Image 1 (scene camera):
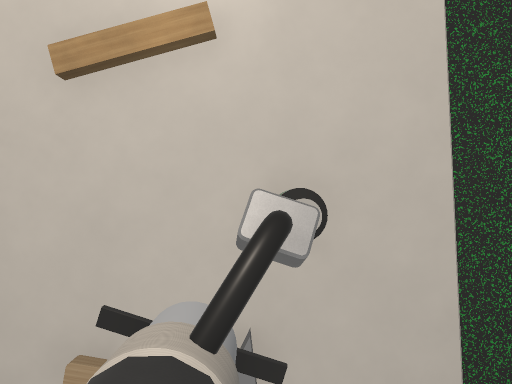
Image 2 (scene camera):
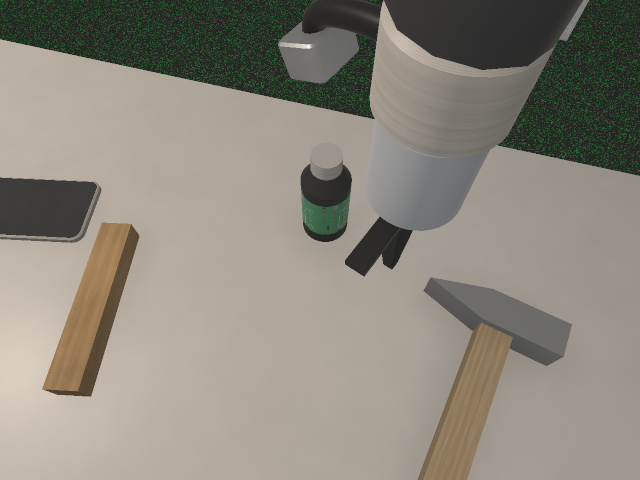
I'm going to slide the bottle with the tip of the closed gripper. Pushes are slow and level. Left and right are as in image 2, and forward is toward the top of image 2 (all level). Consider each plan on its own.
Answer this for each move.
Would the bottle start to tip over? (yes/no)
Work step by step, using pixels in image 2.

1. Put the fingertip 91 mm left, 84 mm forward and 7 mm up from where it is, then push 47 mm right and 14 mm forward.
Center of mass: (325, 197)
Path: (273, 170) to (330, 157)
The push is 102 mm up, and the edge of the base is 23 mm past the center of mass.
Tipping takes table friction over about 0.2, and most tables have more.
Answer: yes

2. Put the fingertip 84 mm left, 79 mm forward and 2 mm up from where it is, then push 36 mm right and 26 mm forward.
Center of mass: (325, 197)
Path: (282, 178) to (325, 154)
The push is 97 mm up, and the edge of the base is 23 mm past the center of mass.
Tipping takes table friction over about 0.2, and most tables have more.
Answer: yes
